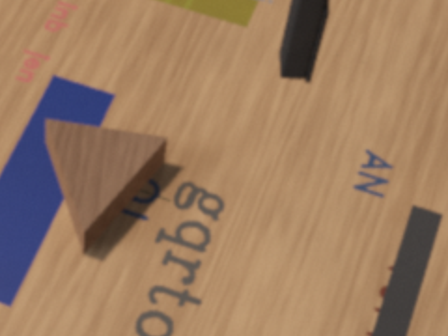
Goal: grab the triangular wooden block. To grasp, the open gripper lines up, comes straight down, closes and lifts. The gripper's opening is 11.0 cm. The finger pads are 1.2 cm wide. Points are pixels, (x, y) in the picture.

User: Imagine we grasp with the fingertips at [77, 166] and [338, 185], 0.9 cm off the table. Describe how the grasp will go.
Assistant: A finger hits the triangular wooden block on the way in.
